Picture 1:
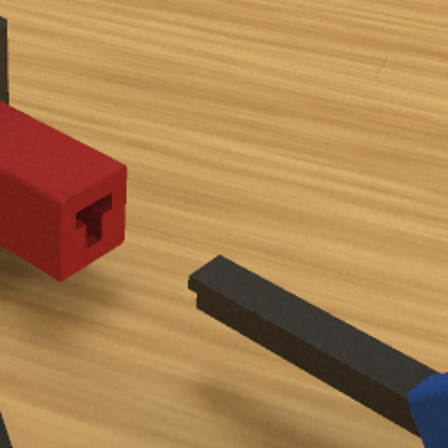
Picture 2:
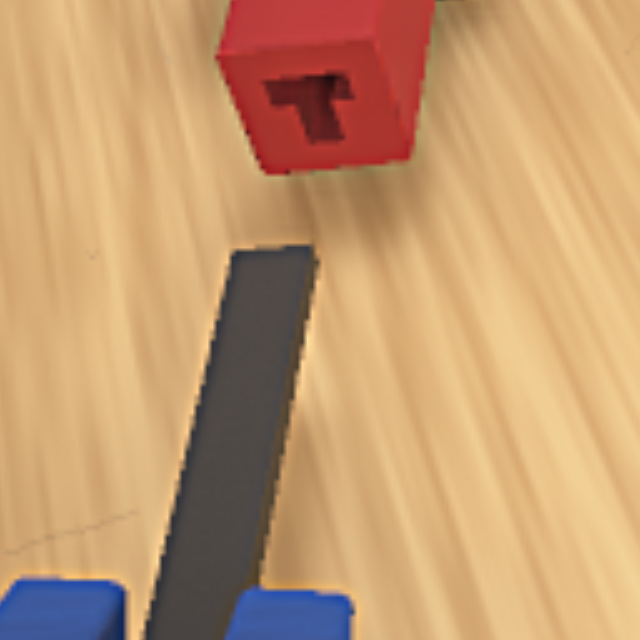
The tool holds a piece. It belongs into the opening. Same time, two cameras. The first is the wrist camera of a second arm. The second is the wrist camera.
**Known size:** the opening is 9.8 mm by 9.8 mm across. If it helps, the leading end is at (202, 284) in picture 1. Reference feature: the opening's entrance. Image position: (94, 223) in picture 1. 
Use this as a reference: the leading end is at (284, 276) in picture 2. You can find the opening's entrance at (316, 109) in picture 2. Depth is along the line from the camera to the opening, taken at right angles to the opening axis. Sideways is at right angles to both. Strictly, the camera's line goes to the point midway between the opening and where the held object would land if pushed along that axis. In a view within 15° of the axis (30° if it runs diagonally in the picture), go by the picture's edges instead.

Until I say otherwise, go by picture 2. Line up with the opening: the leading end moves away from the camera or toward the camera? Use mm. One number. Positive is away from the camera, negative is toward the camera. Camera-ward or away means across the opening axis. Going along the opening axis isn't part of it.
0.0
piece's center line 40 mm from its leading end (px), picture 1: (403, 397)
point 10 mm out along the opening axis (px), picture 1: (133, 245)
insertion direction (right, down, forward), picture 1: [-0.74, -0.34, 0.58]
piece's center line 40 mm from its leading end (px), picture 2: (218, 597)
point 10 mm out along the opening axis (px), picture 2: (303, 169)
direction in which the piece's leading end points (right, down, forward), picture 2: [0.06, -0.78, 0.62]
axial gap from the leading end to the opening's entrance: 26.1 mm
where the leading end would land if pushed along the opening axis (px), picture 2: (317, 110)
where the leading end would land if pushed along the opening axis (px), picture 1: (94, 223)
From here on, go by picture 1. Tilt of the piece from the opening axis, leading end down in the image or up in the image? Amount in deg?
0 degrees
